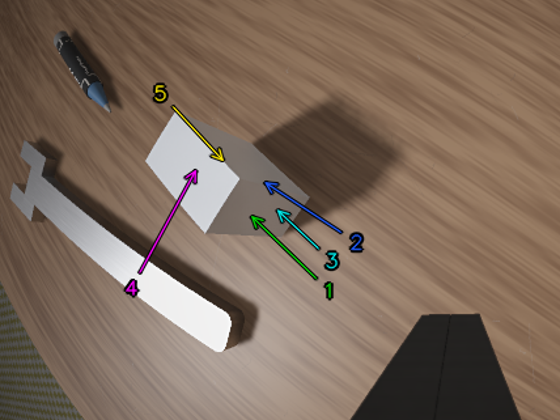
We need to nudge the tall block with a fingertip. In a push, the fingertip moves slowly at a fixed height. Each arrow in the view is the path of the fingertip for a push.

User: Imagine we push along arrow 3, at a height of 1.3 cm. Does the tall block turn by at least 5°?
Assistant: No
